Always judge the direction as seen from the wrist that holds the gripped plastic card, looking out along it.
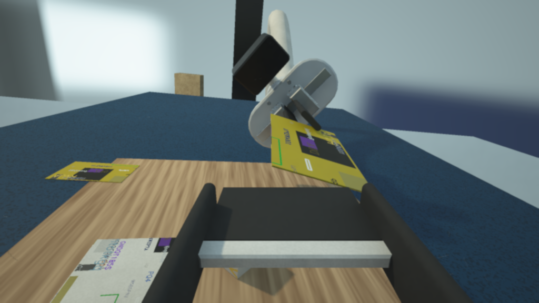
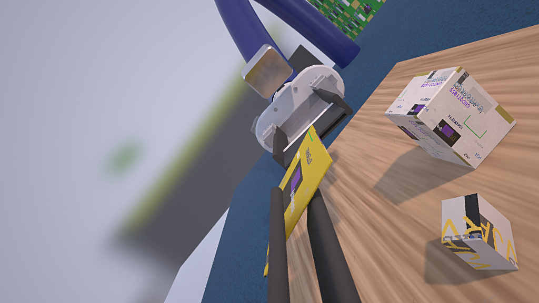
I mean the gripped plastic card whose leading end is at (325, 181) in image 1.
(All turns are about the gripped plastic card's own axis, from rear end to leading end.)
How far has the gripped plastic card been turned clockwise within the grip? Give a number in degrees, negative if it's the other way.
26
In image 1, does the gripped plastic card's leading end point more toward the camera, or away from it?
Toward
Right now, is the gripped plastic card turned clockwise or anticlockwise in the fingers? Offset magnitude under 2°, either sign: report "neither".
Clockwise
